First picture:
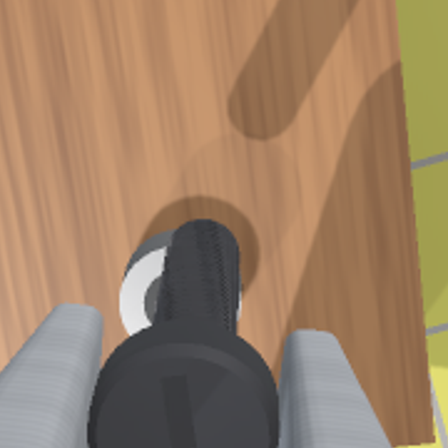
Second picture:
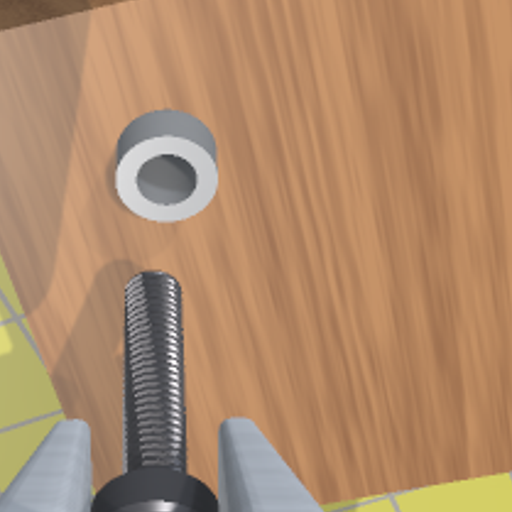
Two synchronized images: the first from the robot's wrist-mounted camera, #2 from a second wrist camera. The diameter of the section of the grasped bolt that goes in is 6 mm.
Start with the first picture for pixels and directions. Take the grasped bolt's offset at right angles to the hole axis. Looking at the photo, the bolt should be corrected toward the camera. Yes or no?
No

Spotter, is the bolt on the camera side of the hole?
Yes
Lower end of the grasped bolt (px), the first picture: [203, 253]
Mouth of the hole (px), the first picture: [180, 304]
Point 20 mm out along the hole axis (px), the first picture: [167, 393]
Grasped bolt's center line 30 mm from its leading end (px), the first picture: [186, 400]
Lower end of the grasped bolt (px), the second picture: [153, 291]
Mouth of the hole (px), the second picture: [166, 180]
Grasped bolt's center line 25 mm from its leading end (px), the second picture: [154, 464]
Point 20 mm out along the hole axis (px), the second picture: [169, 303]
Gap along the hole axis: 8.7 mm
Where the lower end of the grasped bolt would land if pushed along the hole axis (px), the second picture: [152, 240]
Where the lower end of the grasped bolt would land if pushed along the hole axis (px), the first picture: [206, 221]
